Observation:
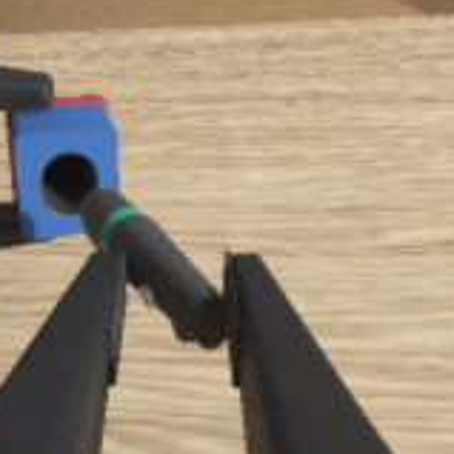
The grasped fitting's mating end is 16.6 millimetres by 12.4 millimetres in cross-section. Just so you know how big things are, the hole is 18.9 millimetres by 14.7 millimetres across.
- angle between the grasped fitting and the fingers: 37.0°
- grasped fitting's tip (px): (96, 208)
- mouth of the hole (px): (69, 185)
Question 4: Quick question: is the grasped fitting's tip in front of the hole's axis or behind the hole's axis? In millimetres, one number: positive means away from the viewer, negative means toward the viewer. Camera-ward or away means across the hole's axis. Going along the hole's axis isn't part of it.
-2.3
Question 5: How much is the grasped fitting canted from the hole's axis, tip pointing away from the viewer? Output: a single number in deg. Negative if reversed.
-10.6
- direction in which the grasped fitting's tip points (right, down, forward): [-0.55, -0.44, 0.71]
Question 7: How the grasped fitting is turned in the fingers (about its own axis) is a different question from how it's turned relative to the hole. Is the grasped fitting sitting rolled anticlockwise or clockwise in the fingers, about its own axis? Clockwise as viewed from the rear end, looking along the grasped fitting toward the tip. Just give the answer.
anticlockwise
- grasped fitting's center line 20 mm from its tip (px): (139, 251)
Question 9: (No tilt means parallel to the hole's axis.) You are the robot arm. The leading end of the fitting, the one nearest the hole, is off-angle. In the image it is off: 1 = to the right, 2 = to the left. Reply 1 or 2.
2
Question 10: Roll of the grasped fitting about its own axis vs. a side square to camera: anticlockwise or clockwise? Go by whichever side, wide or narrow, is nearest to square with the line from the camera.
clockwise
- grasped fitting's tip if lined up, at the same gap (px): (80, 222)
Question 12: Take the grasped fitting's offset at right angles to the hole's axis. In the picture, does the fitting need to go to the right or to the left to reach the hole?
It needs to go to the left.
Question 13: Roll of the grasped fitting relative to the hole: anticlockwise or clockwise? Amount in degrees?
17.3° anticlockwise
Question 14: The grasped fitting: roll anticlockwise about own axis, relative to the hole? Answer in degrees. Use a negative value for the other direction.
17.3
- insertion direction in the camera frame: [-0.23, -0.41, 0.88]
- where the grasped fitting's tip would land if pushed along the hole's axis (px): (84, 173)
